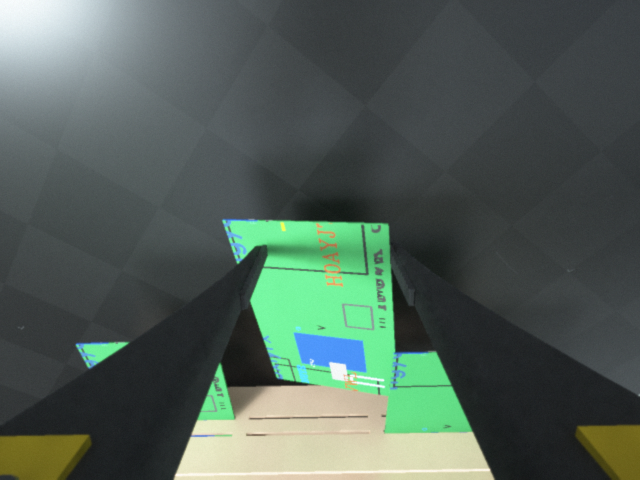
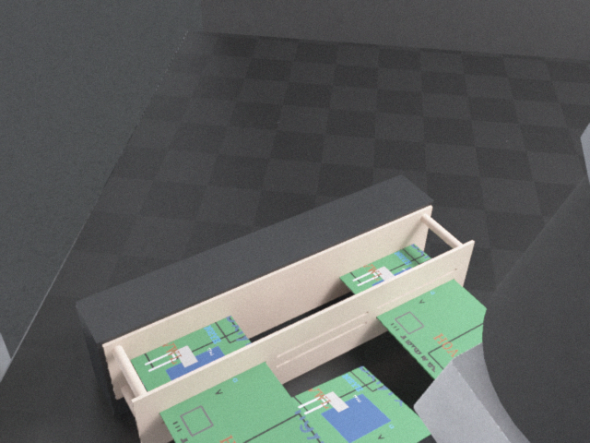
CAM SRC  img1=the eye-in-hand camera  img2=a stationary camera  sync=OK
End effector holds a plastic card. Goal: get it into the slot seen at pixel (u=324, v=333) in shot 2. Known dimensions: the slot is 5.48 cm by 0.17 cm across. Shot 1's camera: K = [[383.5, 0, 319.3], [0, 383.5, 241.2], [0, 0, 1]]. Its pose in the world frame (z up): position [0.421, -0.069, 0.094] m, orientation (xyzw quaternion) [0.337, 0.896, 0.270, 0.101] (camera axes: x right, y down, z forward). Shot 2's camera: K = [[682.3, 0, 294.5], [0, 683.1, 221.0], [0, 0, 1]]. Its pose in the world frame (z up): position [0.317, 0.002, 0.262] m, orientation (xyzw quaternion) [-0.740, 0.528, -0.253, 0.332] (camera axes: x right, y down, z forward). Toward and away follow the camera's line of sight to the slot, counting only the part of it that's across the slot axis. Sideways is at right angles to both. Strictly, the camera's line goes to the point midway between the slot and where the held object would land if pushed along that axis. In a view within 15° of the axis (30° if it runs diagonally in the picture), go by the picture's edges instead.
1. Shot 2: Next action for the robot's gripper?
Swing the plastic card's tail end 7° left, pivoting on its tip. Roll it 16° counterclockwise, as seen from its tail end. Move the plastic card 15 mm right and 3 mm toward the camera. Then slide it straight in.

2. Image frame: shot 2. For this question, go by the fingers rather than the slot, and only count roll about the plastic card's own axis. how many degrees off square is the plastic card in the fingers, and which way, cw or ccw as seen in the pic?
16° cw

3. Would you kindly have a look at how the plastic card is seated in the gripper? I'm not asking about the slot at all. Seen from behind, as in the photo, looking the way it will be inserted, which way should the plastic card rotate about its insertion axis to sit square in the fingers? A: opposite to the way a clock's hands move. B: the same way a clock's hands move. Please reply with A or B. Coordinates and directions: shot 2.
A
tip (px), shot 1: (334, 386)
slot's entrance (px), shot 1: (307, 433)
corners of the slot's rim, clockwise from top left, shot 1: (247, 432), (368, 430), (368, 433), (247, 436)
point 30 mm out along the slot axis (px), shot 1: (304, 391)
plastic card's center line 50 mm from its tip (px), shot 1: (317, 304)
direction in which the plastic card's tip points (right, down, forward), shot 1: [0.15, 0.81, 0.57]
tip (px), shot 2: (324, 383)
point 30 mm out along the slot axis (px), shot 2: (359, 376)
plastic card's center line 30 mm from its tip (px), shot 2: (367, 425)
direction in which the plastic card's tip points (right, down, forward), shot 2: [-0.63, -0.49, 0.60]
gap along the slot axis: 19 mm
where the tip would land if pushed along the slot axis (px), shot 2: (302, 356)
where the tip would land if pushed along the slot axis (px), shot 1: (334, 412)

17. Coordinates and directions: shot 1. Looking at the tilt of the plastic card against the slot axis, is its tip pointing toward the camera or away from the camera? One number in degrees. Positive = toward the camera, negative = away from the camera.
-2

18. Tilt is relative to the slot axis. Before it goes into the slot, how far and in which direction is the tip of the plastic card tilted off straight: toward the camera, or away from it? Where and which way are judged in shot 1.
2° away from the camera
